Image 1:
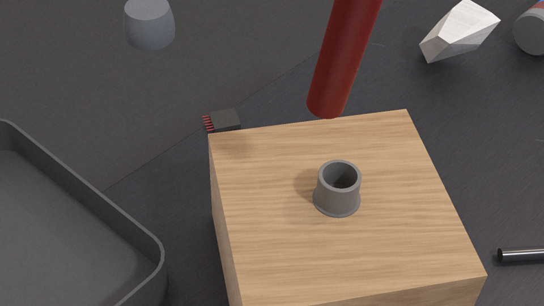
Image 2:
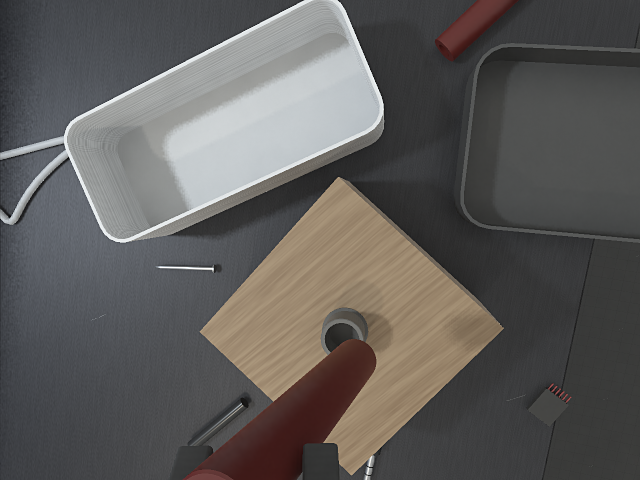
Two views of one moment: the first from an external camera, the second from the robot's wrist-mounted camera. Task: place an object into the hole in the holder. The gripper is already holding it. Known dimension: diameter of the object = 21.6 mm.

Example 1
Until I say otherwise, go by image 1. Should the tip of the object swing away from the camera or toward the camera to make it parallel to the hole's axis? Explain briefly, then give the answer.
Tip at [325, 103]
50 mm back along its center line: [345, 41]
If it were straight, that would be at [333, 31]
The difference has a component of 7.8 px toward the camera
At about 1.21 px/mm, that's 7.8 / 1.21 = 6.4 mm
Its tail end leans asin(6.4 / 50) = 7° that way, so its tip points away from the camera
So: toward
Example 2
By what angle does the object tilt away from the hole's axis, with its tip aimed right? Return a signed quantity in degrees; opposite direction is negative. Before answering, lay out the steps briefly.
Tip at [325, 103]
50 mm back along its center line: [345, 41]
If it were straight, that would be at [333, 31]
The difference has a component of 13.0 px right
At about 1.99 px/mm, that's 13.0 / 1.99 = 6.5 mm
Its tail end leans asin(6.5 / 50) = 7° that way, so its tip points left
So: -7
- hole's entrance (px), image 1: [339, 175]
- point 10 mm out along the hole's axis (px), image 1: [341, 164]
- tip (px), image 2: [355, 360]
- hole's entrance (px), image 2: [341, 340]
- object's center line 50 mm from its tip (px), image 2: [325, 392]
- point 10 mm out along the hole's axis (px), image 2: [340, 344]
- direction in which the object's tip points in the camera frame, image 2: [0.31, -0.03, 0.95]
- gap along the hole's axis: 58.3 mm
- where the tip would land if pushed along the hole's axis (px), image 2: [361, 329]
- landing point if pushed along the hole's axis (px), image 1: [317, 173]
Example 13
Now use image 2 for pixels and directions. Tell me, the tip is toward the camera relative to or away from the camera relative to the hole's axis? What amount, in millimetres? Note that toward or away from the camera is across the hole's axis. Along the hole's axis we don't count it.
toward, 9.9 mm
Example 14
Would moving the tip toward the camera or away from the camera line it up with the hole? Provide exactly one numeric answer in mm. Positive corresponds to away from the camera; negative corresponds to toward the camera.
9.9
